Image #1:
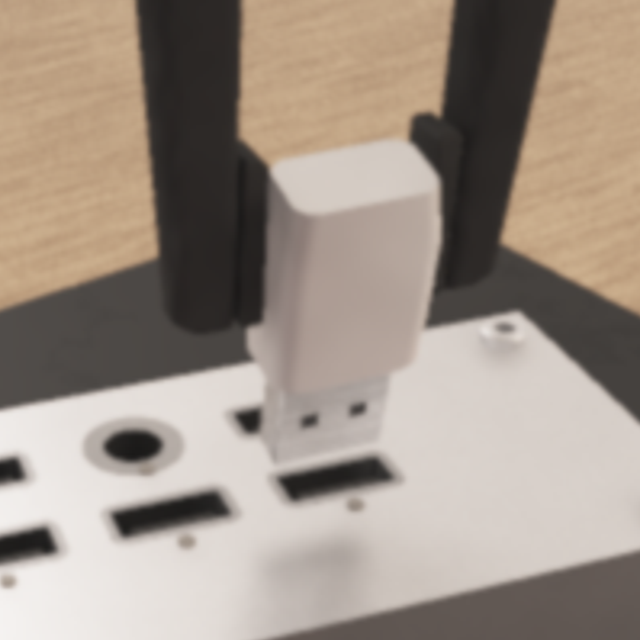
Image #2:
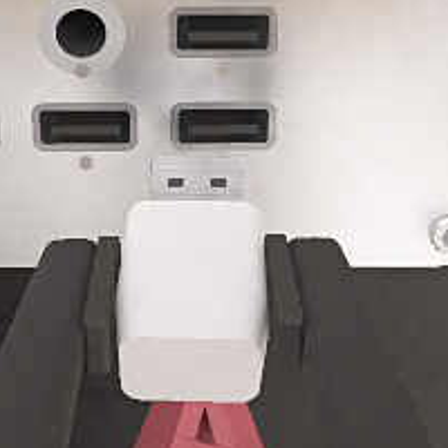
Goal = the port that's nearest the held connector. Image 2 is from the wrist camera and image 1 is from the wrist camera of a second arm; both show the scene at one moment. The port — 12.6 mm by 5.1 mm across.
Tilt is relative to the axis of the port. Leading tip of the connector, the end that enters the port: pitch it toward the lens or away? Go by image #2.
Away
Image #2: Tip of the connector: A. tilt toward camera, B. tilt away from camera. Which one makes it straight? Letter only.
B
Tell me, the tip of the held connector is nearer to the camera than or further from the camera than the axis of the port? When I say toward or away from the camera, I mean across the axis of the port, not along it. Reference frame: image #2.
Further
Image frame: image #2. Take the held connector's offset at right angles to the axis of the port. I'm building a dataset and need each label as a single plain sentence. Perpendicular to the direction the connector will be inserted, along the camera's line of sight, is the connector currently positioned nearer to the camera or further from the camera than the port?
It is positioned further from the camera.
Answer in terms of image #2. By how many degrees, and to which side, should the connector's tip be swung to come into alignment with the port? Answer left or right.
3 degrees, left
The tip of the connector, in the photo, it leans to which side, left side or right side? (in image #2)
right
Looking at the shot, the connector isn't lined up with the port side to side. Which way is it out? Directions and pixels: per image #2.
Left
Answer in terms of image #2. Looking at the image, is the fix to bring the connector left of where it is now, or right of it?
The fix is to bring it right.
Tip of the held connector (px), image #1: (319, 440)
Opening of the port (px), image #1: (335, 478)
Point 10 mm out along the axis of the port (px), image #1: (342, 402)
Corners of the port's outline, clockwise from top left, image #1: (274, 477), (377, 455), (396, 480), (291, 503)
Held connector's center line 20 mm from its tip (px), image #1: (340, 287)
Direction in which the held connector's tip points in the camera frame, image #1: [0.00, 0.61, 0.79]
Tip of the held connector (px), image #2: (198, 169)
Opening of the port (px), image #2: (223, 126)
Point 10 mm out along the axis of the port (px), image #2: (226, 157)
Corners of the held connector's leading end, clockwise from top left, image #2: (152, 155), (244, 156), (243, 184), (153, 183)
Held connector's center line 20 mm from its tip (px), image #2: (193, 280)
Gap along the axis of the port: 8 mm
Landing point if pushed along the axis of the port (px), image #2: (197, 144)
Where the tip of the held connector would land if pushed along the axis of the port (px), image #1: (315, 499)
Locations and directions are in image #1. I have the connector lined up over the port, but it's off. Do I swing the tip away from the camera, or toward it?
Toward the camera.
